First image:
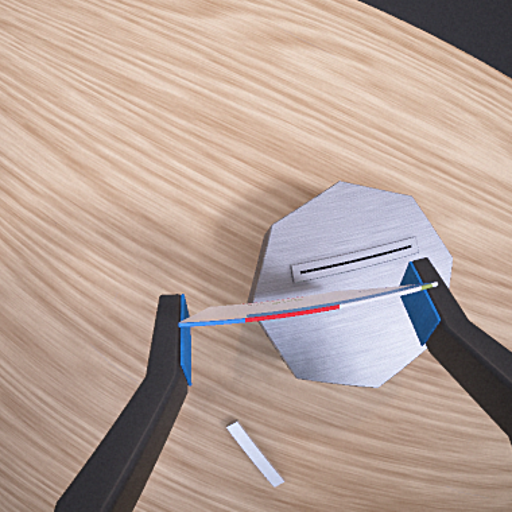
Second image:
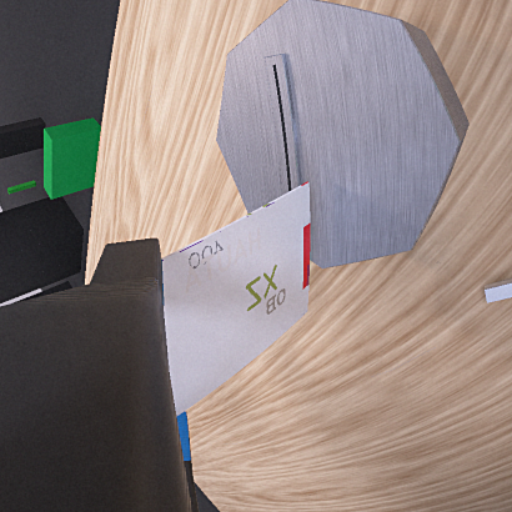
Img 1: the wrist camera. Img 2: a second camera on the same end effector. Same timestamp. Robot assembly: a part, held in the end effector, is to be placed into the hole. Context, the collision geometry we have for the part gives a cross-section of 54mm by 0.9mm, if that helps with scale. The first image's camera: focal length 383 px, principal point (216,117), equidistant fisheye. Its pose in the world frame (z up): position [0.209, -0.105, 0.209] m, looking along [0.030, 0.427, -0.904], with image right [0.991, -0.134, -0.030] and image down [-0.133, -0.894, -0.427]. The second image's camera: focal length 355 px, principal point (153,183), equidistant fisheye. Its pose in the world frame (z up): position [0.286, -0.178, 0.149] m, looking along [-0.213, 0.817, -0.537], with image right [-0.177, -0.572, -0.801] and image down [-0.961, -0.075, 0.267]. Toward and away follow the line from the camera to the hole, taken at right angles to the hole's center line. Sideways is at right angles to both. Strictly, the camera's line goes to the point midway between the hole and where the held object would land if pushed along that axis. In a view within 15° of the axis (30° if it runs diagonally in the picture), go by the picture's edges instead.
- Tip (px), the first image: (275,301)
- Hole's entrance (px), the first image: (359,259)
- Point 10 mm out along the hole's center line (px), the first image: (366,257)
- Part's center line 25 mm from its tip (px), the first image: (282,302)
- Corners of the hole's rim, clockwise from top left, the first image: (302,270), (409,245), (410,247), (302,273)
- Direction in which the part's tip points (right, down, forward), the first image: [0.05, 0.44, 0.90]
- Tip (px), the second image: (309,252)
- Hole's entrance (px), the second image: (285,140)
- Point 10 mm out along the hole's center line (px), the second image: (269,145)
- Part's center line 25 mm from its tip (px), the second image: (267,284)
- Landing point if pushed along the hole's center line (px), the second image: (315,247)
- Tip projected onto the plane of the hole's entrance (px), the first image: (274,300)
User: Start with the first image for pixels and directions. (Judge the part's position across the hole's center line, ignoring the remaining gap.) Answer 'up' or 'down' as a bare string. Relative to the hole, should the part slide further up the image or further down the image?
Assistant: up
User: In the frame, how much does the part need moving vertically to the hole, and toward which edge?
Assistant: 15 mm, toward the top edge
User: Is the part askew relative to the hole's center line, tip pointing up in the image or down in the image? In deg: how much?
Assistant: 1 degree down
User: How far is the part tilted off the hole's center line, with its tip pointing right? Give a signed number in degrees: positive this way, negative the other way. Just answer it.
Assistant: +1
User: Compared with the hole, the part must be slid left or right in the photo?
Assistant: Right
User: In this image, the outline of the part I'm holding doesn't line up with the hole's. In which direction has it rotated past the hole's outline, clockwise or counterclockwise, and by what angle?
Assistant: Clockwise, 3°.
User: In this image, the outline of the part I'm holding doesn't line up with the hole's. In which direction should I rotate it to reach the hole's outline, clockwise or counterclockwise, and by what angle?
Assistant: Counterclockwise, 3°.
